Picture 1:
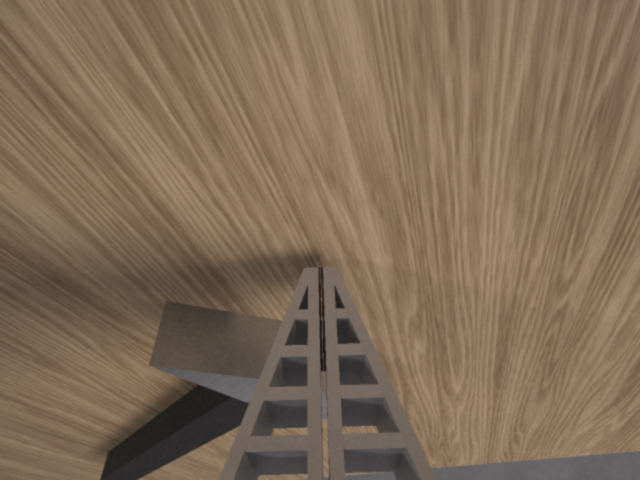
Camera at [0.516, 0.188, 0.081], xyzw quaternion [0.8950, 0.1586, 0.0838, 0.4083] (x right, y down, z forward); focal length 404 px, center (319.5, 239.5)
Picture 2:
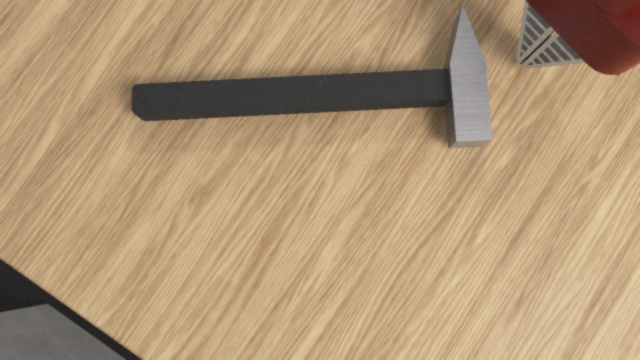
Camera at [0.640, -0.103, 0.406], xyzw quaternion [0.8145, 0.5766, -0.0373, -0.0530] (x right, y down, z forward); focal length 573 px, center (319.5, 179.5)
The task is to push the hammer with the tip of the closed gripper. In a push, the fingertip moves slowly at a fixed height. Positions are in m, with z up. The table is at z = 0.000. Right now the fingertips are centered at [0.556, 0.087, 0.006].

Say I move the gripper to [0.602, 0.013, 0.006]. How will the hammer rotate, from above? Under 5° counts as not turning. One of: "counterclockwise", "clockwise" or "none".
clockwise
